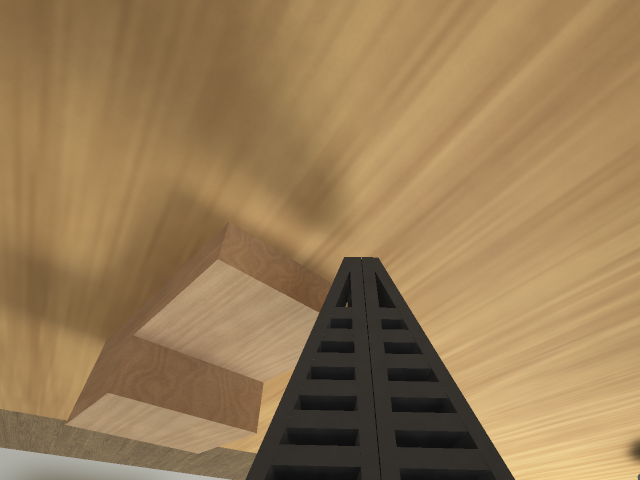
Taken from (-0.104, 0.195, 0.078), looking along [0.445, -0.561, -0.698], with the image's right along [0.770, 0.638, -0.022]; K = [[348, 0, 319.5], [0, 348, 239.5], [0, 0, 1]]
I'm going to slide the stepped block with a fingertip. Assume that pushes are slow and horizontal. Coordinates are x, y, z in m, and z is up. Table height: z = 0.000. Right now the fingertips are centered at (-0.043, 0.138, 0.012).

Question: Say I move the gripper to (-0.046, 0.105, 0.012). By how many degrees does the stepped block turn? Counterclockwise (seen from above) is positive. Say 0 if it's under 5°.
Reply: 0

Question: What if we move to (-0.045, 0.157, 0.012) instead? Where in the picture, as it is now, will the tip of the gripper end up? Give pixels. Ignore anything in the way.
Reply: (403, 239)

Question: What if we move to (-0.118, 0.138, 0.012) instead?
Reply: (99, 123)
